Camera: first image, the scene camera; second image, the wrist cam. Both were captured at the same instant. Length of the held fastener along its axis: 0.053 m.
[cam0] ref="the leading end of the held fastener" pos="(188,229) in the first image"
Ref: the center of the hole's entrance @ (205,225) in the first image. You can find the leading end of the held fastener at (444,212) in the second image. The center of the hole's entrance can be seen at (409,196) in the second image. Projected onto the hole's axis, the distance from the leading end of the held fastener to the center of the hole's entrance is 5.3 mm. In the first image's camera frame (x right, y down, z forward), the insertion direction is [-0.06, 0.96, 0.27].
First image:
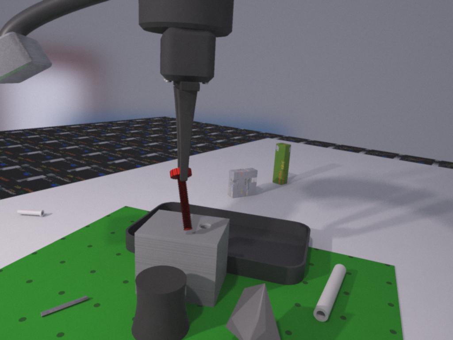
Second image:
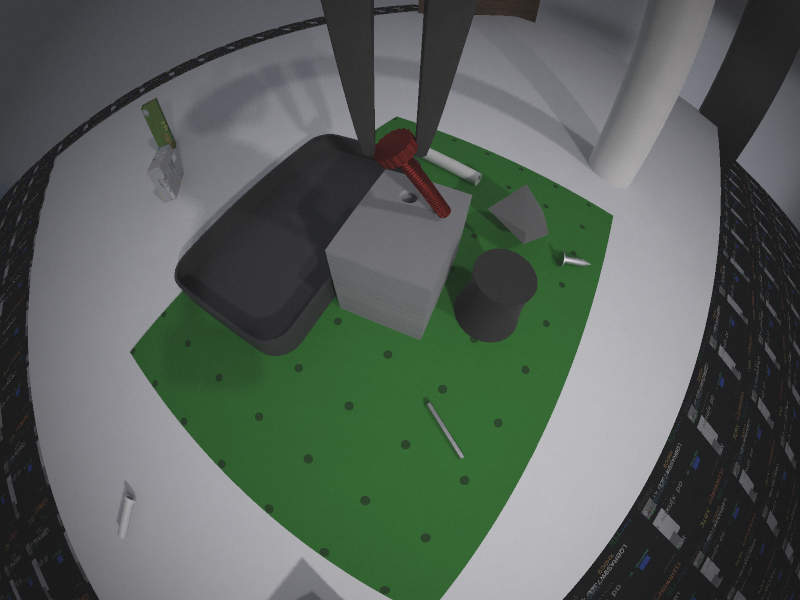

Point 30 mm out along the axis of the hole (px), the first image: (206,194)
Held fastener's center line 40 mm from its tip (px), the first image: (182,184)
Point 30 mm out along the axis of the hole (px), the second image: (412,153)
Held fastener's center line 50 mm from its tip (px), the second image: (395,148)
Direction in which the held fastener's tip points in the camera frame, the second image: [0.51, 0.35, 0.79]
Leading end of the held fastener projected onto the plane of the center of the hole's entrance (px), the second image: (443,219)
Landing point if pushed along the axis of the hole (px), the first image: (187,235)

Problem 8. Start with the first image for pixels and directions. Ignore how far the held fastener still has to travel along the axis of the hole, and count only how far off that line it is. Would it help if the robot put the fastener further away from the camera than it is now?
Yes

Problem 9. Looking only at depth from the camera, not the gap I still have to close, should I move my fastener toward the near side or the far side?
Toward the far side.

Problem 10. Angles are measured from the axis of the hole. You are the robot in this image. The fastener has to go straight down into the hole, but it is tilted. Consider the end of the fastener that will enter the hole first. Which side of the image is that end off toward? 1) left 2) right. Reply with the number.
2

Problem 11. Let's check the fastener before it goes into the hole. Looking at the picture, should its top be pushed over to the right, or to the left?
Right

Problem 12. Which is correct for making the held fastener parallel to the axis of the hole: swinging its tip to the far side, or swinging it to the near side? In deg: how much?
Far side, 31.2 deg

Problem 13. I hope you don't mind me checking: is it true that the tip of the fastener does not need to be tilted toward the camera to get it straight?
Yes

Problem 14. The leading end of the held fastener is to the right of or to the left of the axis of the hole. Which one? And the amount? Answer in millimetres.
Left, 15 mm

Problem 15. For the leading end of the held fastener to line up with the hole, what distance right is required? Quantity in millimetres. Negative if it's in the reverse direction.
15

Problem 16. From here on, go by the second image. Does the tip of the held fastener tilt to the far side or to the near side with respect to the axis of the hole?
Far side

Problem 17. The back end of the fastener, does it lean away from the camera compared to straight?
No

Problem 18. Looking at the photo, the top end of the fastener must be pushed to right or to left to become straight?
right

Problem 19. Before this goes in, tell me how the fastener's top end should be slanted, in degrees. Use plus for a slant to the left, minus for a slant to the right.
-30.8°
